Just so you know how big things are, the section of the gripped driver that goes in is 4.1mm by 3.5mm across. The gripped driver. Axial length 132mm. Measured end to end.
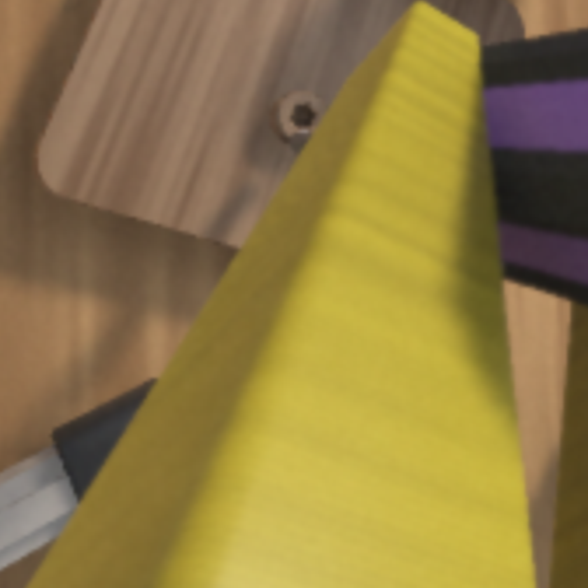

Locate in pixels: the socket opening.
(303, 116)

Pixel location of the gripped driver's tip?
(298, 141)

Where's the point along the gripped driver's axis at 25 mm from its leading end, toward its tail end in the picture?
(338, 144)

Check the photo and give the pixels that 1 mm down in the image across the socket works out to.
5.4

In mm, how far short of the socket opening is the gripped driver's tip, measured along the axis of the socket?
1.9 mm

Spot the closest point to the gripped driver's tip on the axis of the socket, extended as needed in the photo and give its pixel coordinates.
(307, 115)

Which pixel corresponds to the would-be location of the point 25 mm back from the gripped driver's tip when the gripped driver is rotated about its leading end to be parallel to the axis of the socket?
(350, 132)

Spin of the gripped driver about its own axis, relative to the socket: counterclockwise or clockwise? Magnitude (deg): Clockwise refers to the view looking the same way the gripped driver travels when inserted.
Hard to tell from this view: probably between 38° clockwise and 0°. A closer look or another angle would help.

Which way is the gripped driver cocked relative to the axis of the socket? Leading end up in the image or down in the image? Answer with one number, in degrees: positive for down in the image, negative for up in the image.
-3

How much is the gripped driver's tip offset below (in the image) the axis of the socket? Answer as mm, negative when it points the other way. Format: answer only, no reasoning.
4.4

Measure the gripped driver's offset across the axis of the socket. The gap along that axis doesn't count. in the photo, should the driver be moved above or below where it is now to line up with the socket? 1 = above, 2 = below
1

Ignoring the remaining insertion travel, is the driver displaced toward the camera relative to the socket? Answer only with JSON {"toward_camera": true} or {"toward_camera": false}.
{"toward_camera": true}

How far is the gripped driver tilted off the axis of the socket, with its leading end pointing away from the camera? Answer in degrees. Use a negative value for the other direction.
5

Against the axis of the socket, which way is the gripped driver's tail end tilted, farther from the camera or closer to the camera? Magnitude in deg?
5° closer

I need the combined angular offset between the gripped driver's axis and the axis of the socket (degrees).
6
